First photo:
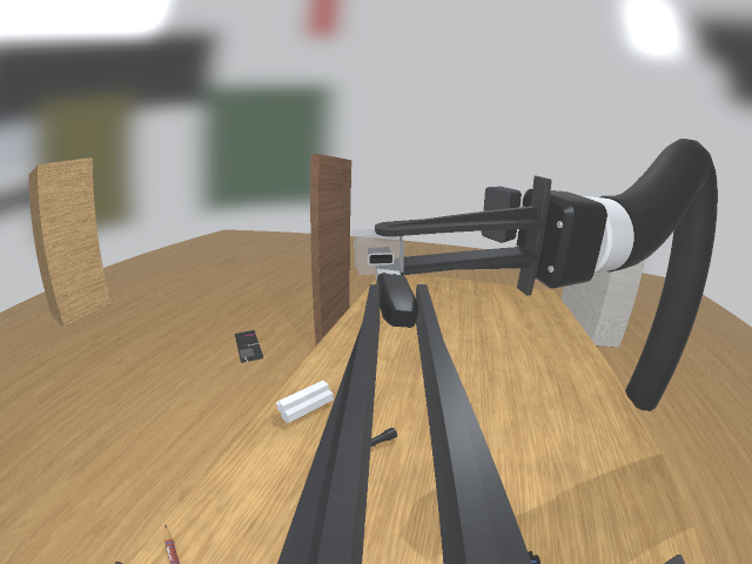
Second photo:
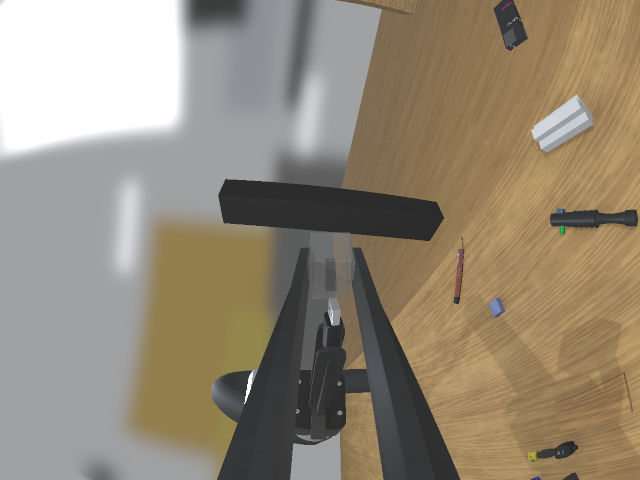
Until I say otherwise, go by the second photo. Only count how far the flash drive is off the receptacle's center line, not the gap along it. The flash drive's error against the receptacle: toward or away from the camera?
Toward
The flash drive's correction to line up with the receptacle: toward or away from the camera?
Away
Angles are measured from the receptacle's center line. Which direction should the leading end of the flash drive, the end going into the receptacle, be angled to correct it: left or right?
left
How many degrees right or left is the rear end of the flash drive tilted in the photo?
2° left.
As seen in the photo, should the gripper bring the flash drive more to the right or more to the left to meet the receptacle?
It should bring it more to the left.
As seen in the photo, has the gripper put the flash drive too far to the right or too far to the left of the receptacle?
It has put it too far to the right.
